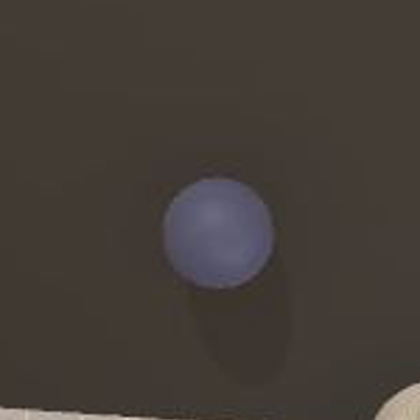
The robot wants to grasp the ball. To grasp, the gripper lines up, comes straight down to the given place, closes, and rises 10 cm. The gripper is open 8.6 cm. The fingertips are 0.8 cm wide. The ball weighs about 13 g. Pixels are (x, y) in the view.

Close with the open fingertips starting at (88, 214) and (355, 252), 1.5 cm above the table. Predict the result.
It's held firmly, and lifts cleanly.
